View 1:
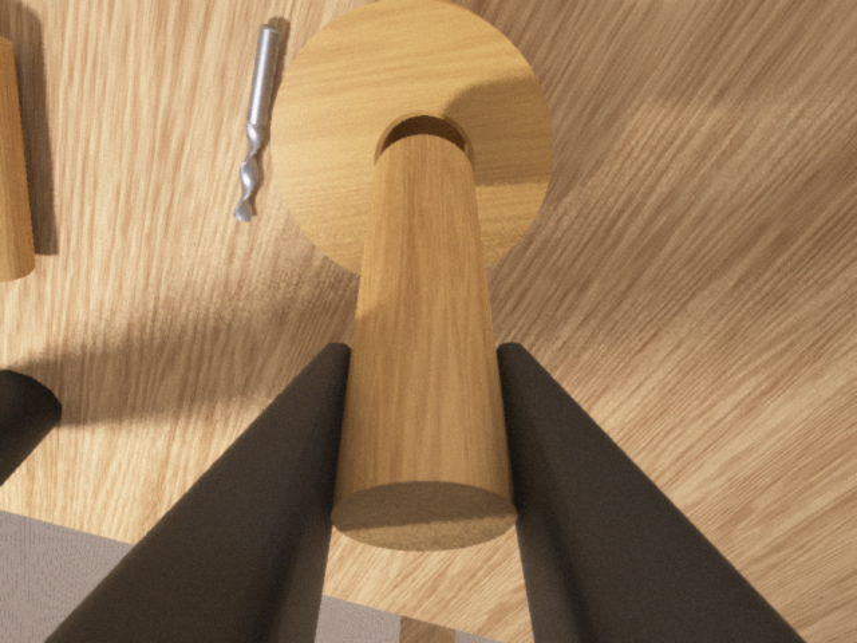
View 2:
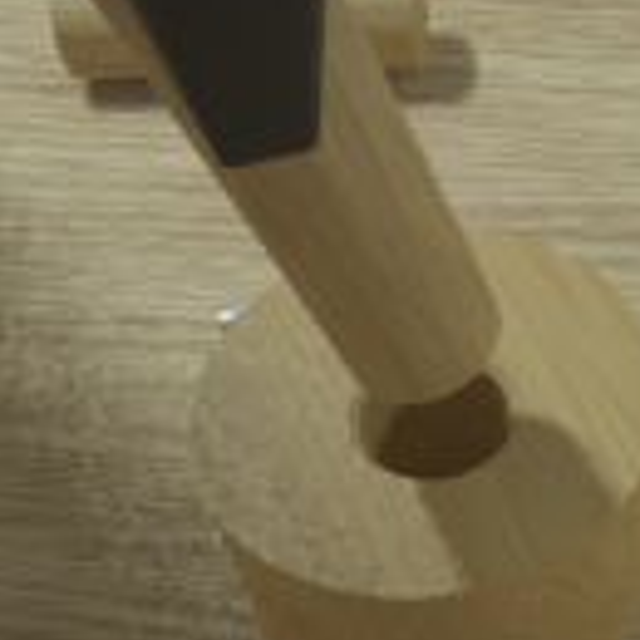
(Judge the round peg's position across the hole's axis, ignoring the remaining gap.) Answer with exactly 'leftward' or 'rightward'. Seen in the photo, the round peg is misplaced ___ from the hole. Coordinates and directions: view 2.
rightward
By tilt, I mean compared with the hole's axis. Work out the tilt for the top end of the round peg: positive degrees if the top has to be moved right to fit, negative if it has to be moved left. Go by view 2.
+13°
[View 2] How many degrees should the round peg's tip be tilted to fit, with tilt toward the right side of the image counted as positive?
-13°
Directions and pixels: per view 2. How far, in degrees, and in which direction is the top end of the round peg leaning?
13° to the left
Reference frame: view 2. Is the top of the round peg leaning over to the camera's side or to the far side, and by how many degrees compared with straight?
To the camera's side, 4 degrees.
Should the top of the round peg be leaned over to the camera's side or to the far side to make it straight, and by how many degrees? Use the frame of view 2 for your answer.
To the far side, 4 degrees.
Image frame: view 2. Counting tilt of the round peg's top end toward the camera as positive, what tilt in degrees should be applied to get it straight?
-4°
